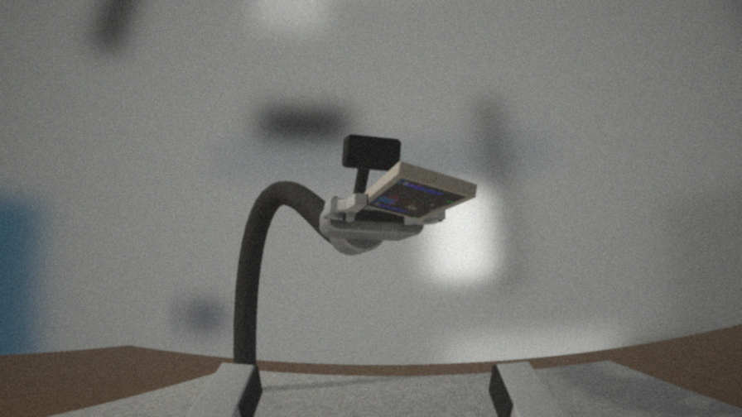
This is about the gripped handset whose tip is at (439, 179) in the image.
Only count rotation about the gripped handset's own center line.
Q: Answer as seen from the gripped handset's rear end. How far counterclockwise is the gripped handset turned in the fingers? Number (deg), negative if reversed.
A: +10.8
